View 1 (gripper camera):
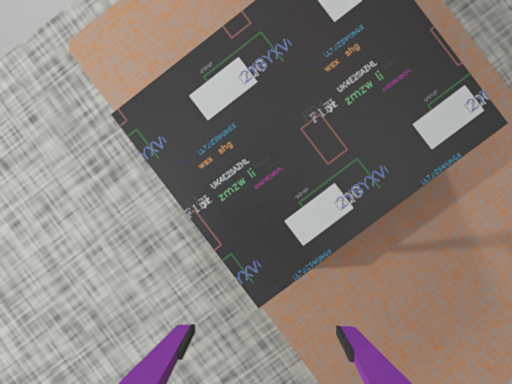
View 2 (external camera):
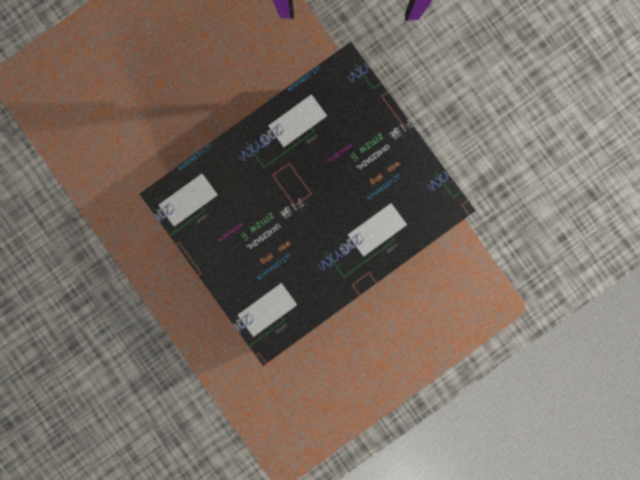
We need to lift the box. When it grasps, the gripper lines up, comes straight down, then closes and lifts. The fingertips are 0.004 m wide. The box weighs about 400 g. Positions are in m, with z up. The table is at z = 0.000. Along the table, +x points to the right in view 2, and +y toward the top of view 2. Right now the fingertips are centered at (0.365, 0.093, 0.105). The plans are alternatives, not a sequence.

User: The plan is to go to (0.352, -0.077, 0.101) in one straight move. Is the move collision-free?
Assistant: Yes.

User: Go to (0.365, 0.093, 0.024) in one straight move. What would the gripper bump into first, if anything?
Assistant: Nothing

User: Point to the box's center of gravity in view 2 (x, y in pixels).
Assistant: (309, 208)

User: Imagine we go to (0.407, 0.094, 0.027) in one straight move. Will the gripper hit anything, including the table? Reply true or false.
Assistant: true

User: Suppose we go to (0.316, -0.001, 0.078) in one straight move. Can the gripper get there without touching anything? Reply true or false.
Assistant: true
